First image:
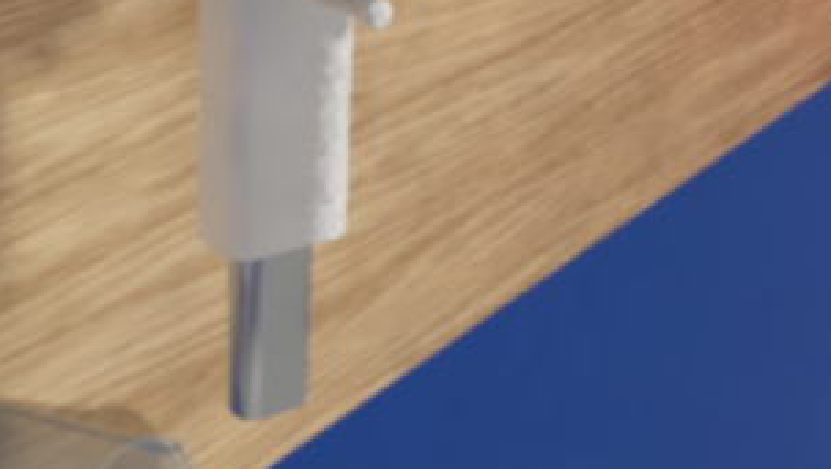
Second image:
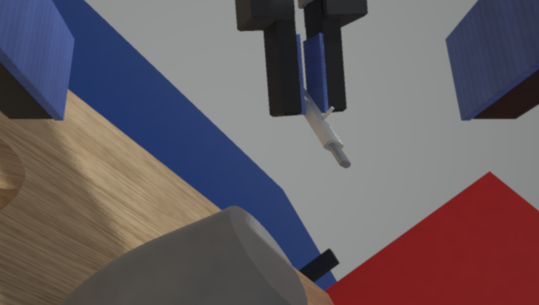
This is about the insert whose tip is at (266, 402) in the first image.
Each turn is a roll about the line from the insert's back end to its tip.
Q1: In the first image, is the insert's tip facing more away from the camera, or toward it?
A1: away
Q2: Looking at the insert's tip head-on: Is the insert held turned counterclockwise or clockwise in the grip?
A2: clockwise
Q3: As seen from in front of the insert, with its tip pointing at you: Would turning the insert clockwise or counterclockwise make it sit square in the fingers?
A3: counterclockwise
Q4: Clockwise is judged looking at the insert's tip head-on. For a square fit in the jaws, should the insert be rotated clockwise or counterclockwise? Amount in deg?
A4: 31 degrees counterclockwise
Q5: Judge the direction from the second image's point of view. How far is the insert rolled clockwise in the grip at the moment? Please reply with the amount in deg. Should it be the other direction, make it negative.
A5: 31
